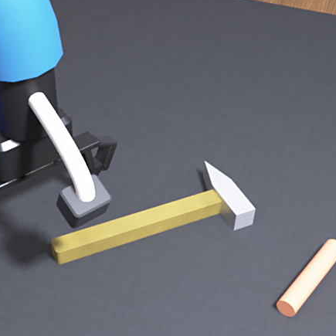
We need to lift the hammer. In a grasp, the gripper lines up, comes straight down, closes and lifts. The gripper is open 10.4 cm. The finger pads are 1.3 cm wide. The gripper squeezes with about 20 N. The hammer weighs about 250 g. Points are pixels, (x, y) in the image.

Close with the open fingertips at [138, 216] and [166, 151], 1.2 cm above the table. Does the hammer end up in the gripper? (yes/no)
no
